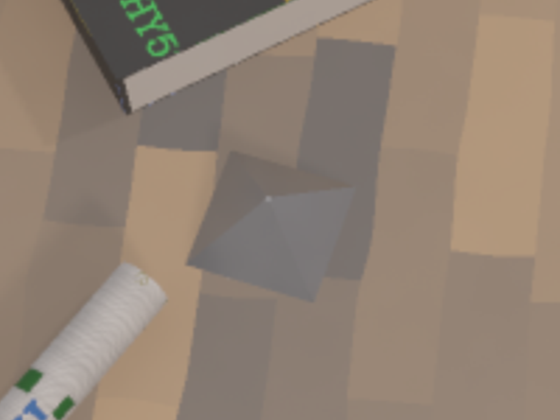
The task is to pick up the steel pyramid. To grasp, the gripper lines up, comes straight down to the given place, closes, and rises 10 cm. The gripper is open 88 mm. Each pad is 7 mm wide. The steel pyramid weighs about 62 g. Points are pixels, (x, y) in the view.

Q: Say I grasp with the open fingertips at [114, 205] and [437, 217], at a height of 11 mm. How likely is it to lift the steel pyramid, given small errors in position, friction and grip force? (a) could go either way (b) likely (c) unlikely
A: c
